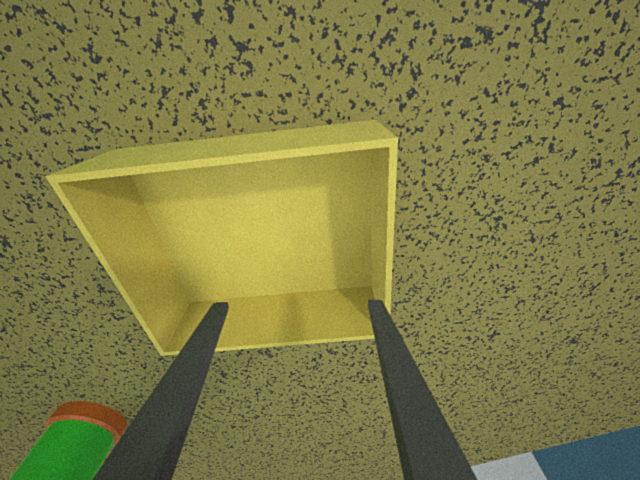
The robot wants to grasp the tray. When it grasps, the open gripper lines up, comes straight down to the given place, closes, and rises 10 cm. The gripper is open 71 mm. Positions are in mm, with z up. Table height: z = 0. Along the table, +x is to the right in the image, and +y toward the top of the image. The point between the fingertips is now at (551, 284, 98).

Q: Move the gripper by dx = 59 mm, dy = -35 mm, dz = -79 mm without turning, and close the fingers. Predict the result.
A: It's held firmly, and lifts cleanly.

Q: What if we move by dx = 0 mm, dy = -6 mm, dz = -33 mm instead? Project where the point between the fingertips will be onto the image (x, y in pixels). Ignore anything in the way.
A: (301, 271)

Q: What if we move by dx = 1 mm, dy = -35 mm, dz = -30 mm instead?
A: (303, 309)

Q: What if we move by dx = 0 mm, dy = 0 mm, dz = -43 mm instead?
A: (301, 255)

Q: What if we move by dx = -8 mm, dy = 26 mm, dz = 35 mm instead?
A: (266, 320)

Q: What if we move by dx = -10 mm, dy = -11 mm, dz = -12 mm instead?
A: (282, 303)

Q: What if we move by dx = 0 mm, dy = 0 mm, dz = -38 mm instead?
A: (301, 259)

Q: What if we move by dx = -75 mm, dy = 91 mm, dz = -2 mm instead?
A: (63, 103)

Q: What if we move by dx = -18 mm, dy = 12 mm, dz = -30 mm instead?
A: (268, 251)
